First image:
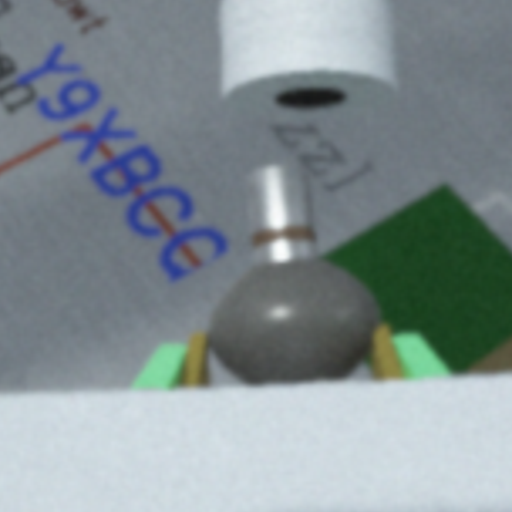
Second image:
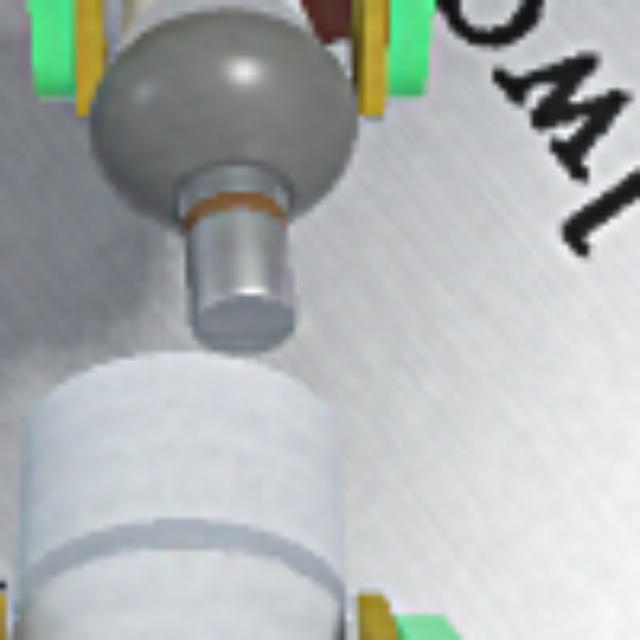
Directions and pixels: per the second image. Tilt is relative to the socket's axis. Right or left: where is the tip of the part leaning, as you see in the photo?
right
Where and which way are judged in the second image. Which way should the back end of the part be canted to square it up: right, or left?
It should be canted right.
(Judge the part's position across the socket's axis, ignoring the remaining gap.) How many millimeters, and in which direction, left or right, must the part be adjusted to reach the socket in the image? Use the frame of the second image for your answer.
4.1 mm, left
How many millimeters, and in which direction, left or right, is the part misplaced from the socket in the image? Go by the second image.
4.1 mm, right
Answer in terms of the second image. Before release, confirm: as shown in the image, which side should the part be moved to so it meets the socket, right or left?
Left
